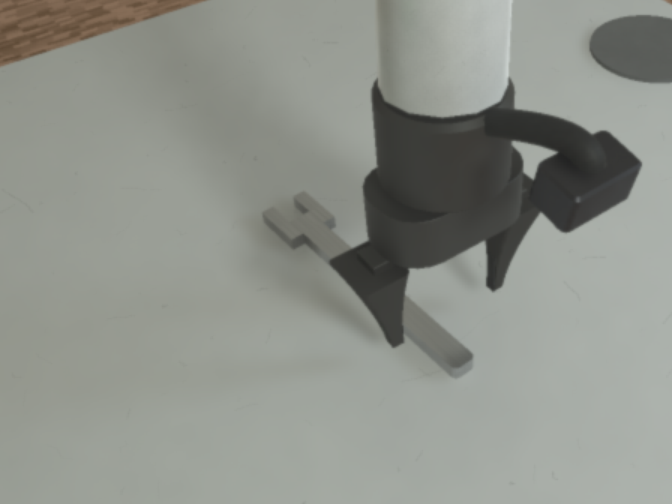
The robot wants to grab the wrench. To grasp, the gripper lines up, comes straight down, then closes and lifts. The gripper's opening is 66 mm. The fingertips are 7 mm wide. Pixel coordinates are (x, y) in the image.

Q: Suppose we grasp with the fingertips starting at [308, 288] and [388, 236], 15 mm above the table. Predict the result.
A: The fingers miss it, and close on air.
